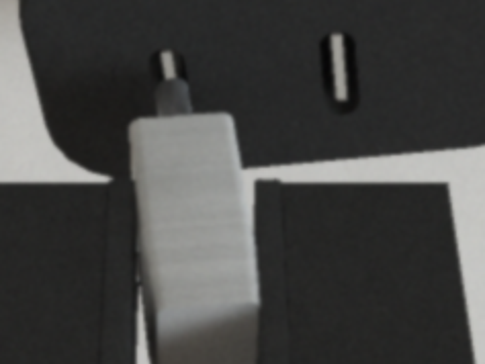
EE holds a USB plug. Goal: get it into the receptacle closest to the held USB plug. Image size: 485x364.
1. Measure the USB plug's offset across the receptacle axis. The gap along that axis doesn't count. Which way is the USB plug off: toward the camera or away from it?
Away from the camera, 1 mm.

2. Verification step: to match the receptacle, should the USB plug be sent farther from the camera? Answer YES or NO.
NO

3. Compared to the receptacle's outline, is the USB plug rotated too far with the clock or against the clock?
with

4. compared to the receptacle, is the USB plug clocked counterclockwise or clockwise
clockwise

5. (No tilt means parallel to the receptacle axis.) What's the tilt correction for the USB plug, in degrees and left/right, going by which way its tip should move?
6° right

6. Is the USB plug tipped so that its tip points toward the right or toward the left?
Its tip points toward the left.

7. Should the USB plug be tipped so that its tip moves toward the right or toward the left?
Its tip should move toward the right.
